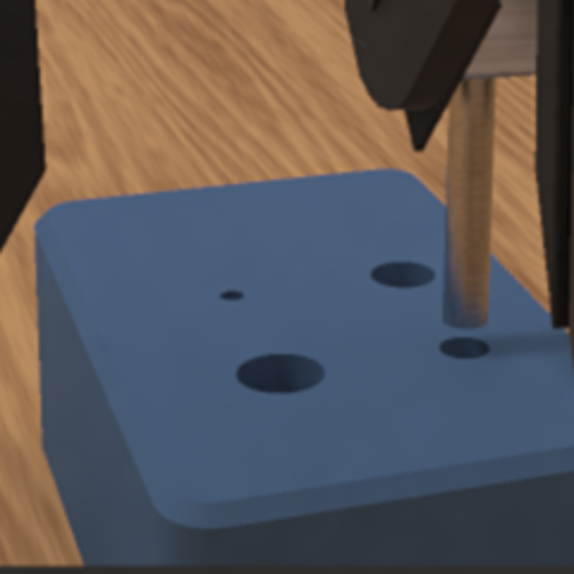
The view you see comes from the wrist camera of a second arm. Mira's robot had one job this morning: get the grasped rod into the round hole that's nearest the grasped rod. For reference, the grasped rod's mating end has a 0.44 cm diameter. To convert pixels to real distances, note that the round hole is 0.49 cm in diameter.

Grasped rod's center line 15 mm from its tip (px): (469, 170)
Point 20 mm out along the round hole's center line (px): (470, 152)

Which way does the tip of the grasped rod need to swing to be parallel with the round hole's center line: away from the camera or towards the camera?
Away
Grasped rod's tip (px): (465, 320)
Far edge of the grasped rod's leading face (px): (465, 313)
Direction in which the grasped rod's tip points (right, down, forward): [-0.03, 0.98, 0.20]
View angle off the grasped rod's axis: 70°
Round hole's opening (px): (464, 347)
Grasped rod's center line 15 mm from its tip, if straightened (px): (469, 174)
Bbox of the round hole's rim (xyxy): [439, 337, 489, 359]
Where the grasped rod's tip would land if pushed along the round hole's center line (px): (464, 347)
